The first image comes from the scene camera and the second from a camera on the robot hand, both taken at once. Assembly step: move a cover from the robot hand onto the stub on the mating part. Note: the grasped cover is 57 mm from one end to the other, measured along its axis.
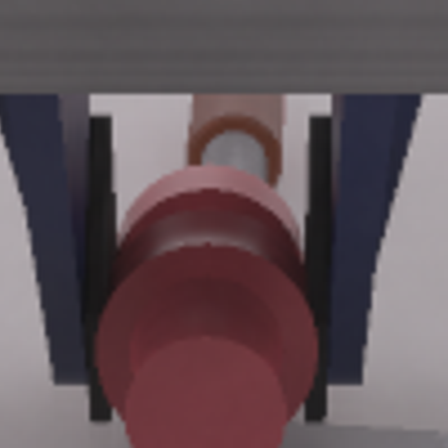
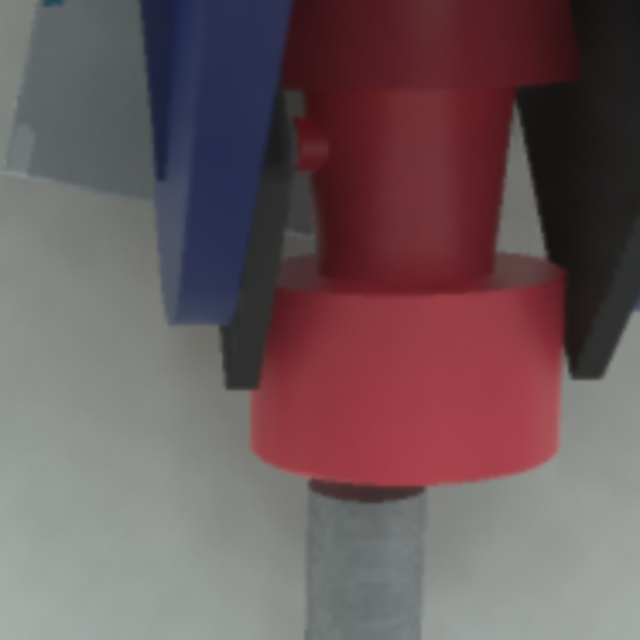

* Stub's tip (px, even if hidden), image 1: [228, 263]
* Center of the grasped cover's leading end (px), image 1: [208, 258]
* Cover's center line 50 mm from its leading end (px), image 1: [205, 394]
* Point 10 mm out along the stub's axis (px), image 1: [227, 284]
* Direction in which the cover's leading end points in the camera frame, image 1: [0.05, -0.39, 0.92]
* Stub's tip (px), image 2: [367, 485]
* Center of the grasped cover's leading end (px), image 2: [402, 448]
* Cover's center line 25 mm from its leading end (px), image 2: [408, 27]
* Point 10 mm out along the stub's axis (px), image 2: [371, 327]
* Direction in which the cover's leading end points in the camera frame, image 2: [0.03, 0.96, 0.29]
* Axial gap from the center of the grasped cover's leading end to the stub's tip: 3 mm
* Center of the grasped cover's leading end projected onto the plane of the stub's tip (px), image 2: [401, 489]
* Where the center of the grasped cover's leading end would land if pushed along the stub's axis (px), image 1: [209, 253]
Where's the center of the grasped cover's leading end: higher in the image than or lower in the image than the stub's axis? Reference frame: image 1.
Higher
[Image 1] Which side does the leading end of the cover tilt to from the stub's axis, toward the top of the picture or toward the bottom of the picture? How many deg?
Up, 2°
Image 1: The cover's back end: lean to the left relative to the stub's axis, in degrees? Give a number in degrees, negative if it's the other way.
-1
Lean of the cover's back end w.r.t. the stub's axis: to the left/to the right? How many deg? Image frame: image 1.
Right, 1°
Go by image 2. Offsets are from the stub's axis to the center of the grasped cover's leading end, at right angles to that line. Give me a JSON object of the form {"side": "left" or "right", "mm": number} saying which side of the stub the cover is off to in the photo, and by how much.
{"side": "right", "mm": 2}
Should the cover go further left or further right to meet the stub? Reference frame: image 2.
left
